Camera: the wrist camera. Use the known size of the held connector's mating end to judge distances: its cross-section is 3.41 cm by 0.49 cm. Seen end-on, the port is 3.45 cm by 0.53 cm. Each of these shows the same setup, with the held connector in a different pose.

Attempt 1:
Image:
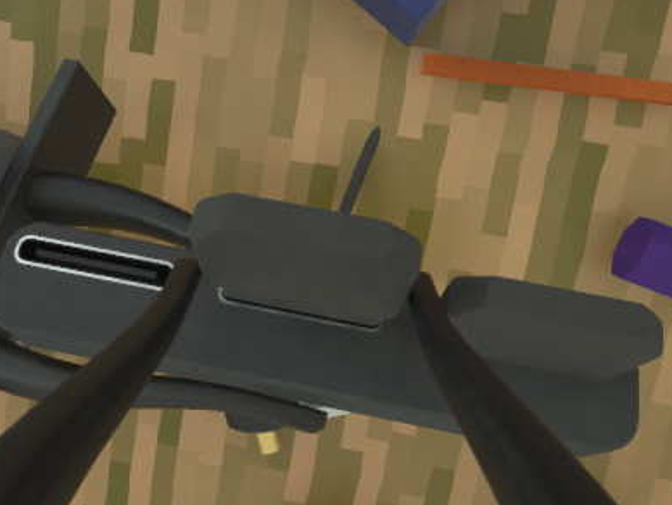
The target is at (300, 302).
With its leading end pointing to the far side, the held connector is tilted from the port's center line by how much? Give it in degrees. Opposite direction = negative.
0
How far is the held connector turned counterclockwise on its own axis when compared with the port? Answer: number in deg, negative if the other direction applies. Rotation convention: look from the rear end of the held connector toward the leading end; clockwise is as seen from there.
0
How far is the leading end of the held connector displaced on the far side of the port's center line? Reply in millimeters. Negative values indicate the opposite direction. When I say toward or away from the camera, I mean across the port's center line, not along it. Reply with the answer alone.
0.0

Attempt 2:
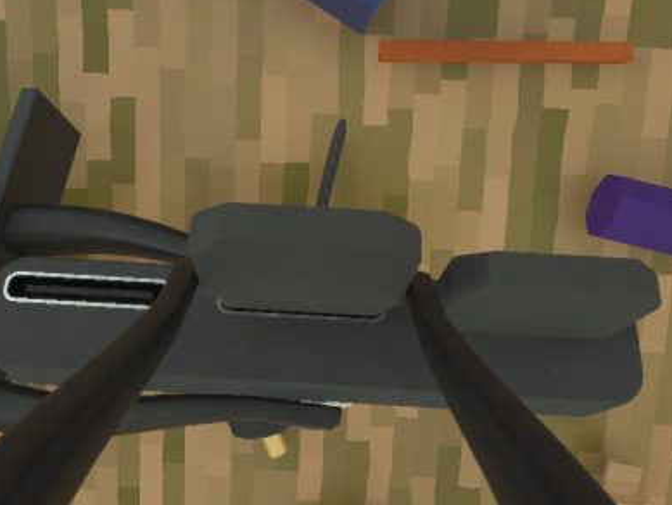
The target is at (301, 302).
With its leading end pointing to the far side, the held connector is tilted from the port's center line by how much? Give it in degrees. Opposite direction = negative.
0
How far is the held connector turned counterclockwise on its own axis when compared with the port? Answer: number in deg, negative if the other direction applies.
0
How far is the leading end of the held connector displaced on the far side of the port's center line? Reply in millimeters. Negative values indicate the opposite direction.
0.0

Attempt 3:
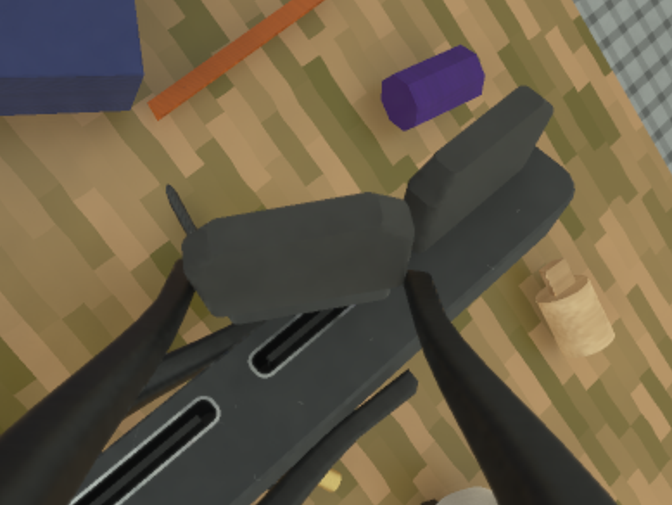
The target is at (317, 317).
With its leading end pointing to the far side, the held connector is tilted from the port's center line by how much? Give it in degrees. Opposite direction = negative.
4
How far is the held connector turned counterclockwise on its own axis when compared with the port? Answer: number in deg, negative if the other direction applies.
-33
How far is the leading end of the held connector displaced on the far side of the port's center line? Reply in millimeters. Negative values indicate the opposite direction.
1.8

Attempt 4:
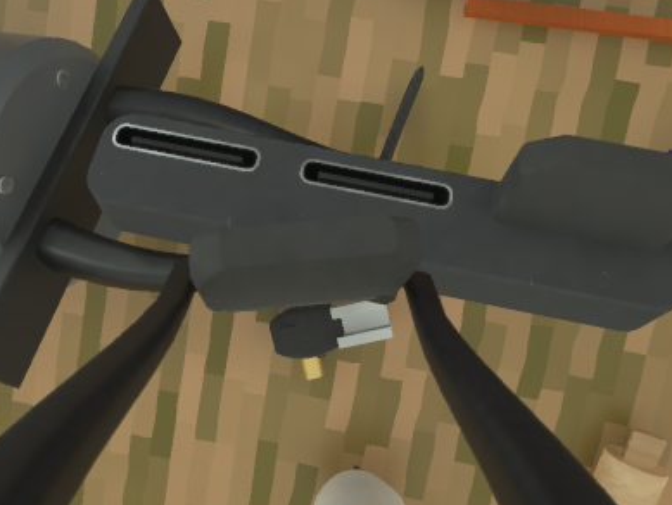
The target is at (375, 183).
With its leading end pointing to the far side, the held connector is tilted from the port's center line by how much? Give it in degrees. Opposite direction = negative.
7
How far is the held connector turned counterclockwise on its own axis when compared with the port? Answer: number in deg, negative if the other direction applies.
18
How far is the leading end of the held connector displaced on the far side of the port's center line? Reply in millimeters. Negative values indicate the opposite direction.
-31.5

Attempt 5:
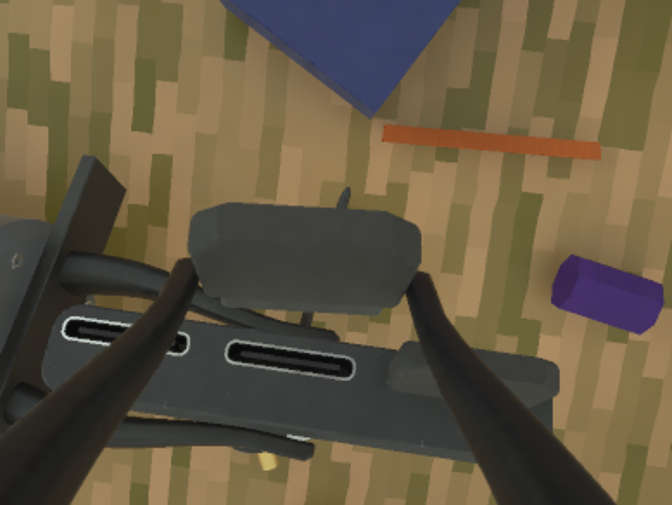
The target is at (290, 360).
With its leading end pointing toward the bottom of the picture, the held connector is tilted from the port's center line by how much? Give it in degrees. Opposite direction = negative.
0
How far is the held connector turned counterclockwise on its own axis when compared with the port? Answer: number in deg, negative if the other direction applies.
5
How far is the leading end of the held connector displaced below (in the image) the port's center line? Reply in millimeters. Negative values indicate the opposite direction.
-2.9

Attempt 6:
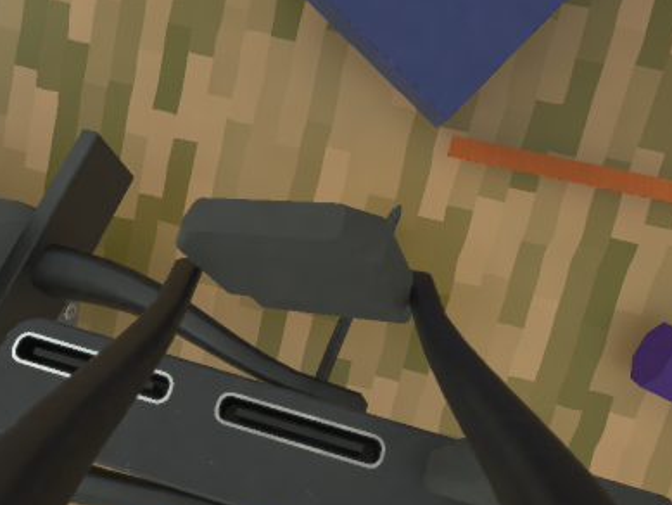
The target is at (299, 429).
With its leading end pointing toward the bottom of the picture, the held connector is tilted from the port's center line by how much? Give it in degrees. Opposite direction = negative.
5
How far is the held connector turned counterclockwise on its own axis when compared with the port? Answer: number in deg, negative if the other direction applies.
3
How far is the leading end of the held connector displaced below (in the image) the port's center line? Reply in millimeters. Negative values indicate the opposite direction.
-24.6

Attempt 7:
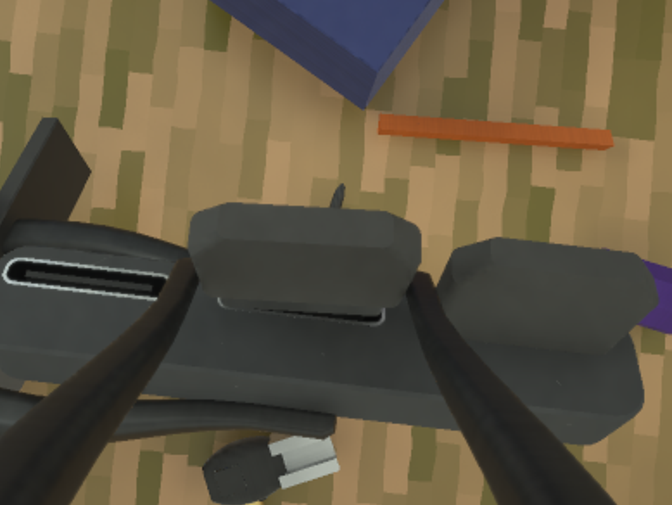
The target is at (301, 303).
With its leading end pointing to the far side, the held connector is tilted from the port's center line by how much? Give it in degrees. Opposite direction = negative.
13
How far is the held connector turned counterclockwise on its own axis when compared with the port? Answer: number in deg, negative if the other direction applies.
3

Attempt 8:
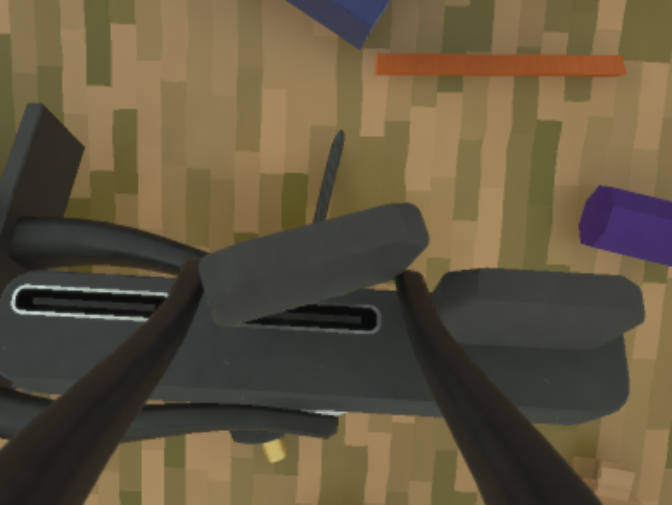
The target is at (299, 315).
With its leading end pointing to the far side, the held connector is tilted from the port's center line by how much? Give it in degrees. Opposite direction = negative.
6
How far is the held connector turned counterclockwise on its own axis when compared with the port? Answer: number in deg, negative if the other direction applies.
20
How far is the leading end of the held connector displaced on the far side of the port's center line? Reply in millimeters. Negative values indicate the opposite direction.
2.5
